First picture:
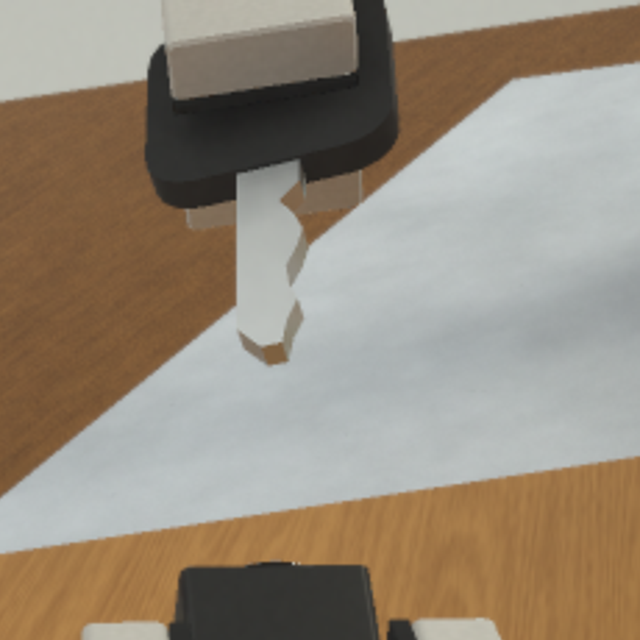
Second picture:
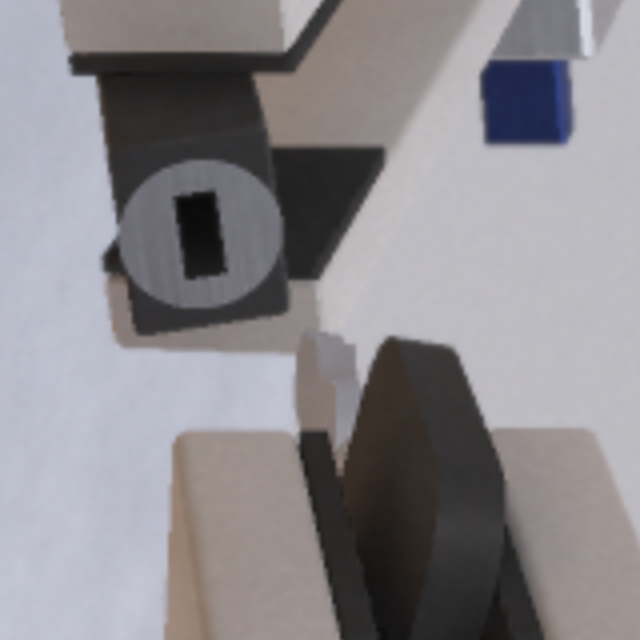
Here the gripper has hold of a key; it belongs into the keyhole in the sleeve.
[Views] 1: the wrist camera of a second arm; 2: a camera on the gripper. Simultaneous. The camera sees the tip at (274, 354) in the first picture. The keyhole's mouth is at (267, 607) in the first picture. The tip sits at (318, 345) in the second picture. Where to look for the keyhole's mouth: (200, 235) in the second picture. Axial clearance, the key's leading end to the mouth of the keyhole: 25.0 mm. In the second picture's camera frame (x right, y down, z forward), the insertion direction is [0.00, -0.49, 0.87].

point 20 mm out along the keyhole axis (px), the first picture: (246, 441)
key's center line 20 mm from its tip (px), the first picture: (271, 211)
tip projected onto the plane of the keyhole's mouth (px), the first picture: (303, 560)
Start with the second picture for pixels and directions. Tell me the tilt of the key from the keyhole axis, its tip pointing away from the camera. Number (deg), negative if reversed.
5
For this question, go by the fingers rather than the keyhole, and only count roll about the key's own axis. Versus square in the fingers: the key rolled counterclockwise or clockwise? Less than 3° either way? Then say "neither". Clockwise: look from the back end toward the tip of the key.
clockwise
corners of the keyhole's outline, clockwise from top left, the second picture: (172, 195), (215, 189), (227, 273), (185, 280)
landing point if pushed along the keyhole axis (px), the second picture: (279, 193)
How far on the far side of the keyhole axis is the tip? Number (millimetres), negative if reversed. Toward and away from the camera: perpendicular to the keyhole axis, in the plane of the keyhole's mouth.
-2.0
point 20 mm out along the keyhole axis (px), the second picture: (223, 356)
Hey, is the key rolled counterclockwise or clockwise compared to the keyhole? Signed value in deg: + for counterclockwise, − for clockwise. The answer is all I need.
-20
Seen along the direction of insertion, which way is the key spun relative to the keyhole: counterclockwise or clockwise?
It's spun clockwise.
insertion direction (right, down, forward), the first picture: [0.01, 0.80, -0.60]
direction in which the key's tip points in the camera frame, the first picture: [-0.07, 0.80, -0.60]
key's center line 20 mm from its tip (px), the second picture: (353, 468)
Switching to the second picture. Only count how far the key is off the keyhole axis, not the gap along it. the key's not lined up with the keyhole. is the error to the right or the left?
to the right
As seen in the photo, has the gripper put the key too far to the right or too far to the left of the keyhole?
It has put it too far to the right.
